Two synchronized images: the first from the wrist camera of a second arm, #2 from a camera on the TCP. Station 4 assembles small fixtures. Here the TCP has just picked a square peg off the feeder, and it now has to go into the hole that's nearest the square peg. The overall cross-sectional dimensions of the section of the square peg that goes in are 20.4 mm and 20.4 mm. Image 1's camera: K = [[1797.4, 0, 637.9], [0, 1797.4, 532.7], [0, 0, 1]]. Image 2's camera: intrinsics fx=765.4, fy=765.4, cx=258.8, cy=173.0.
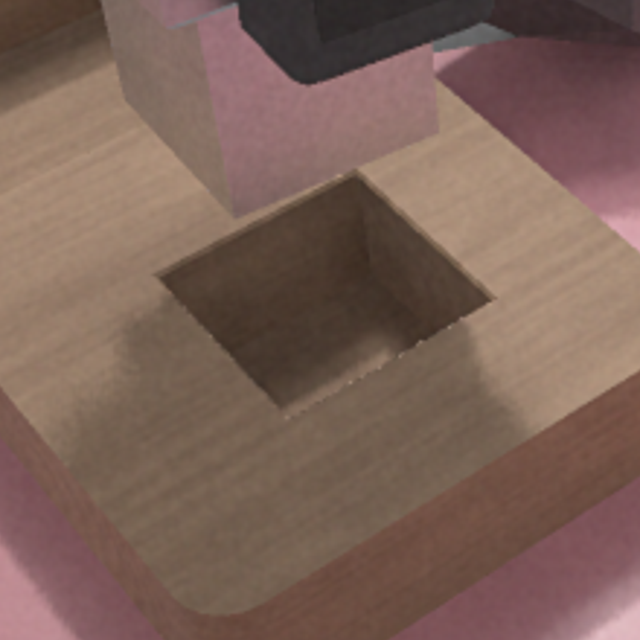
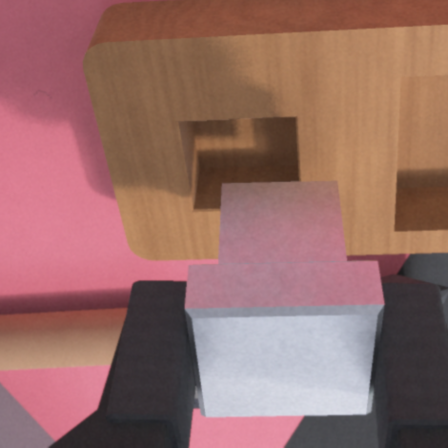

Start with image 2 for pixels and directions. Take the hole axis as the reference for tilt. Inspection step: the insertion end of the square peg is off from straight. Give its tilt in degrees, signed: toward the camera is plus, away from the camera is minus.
3°
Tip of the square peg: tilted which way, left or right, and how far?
2° to the left
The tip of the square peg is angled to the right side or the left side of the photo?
It is angled to the left side.
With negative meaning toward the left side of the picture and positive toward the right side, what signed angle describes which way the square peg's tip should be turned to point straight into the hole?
+2°
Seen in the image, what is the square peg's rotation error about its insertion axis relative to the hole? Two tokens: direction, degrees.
clockwise 3
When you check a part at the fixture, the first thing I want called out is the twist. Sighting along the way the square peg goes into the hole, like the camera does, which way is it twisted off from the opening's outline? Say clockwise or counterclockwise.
clockwise
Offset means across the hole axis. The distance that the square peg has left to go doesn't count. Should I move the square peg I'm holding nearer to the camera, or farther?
I should move it nearer.
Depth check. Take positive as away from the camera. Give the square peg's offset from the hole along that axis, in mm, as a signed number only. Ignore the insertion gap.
+2
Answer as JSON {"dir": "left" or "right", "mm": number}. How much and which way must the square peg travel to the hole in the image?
{"dir": "left", "mm": 8}
